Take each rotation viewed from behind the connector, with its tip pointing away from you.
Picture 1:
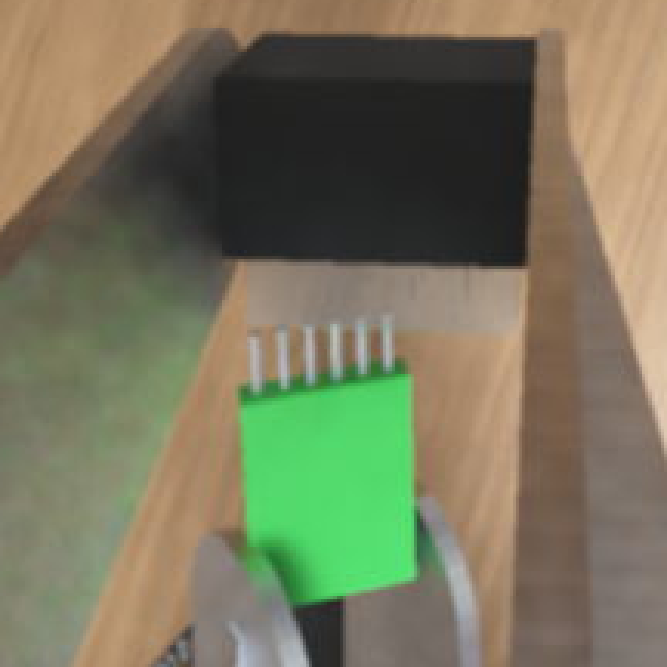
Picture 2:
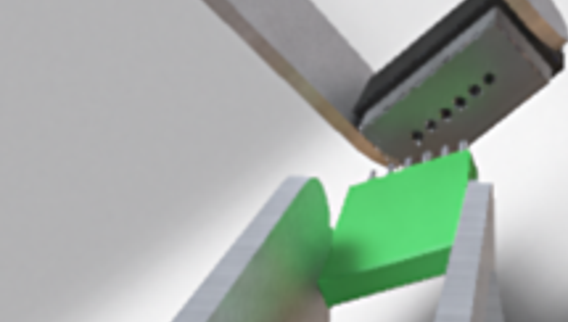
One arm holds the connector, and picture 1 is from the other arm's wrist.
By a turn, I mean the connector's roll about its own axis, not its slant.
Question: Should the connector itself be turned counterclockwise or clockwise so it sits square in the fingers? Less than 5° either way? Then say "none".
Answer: Clockwise
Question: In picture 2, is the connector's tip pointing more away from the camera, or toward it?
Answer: Away
